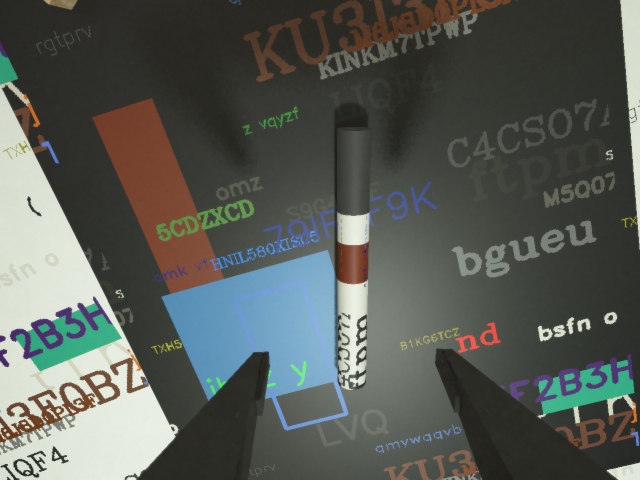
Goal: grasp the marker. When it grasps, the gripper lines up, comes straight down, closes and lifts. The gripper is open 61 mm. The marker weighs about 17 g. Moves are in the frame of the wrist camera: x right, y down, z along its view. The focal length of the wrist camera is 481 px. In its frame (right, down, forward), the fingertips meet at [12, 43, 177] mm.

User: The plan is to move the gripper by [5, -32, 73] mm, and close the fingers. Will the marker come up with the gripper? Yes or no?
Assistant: Yes

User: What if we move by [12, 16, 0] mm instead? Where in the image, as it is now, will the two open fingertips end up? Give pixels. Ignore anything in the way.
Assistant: [302, 401] and [467, 398]
